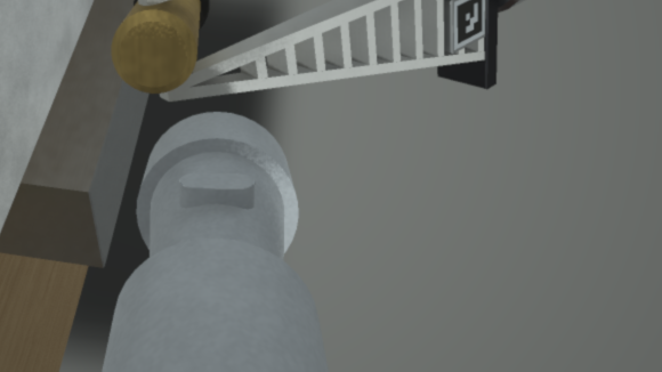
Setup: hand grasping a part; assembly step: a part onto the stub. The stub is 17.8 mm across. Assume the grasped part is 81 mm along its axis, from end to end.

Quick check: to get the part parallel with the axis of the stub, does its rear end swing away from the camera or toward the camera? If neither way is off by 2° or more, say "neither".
neither
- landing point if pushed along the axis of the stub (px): (216, 160)
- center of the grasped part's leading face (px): (217, 179)
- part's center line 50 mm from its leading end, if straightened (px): (224, 367)

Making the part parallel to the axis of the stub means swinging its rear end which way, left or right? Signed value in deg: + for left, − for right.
-1

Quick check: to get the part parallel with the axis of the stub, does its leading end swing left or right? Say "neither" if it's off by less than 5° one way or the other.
neither
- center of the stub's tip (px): (153, 54)

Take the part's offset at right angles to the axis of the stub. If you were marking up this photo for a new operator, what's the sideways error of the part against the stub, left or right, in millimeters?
Right, 15 mm

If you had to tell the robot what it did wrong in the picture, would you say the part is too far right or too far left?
I'd say it's too far right.

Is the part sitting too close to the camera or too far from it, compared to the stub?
Too far

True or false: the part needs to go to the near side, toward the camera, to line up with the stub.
True
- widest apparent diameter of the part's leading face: 143 px
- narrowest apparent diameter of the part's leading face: 130 px
